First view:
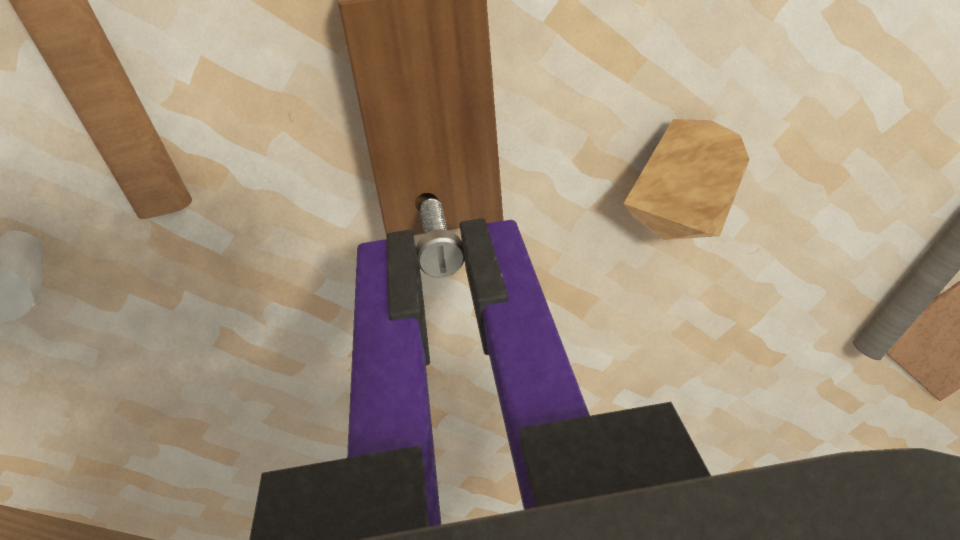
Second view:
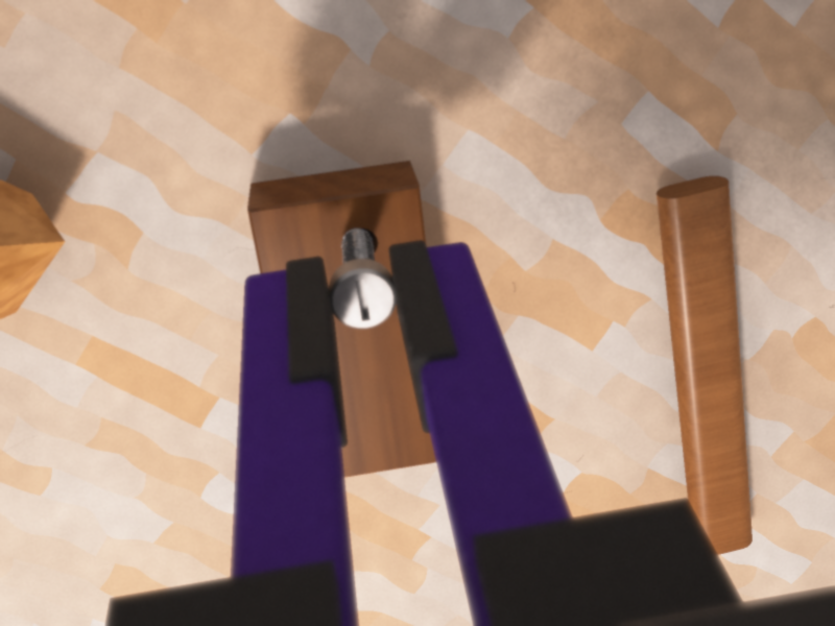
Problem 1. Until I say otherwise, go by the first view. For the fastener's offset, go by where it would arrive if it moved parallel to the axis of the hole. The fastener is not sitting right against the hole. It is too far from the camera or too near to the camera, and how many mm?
Too far from the camera, by 0.9 mm.
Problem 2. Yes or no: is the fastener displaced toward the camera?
No
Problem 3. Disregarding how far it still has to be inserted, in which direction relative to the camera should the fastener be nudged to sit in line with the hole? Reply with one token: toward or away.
toward
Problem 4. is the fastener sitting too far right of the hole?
yes
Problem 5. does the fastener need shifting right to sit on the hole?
no
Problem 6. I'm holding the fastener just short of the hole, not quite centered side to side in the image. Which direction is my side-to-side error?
Rightward.
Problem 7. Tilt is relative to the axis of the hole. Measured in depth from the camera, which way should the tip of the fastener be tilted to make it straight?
Toward the camera
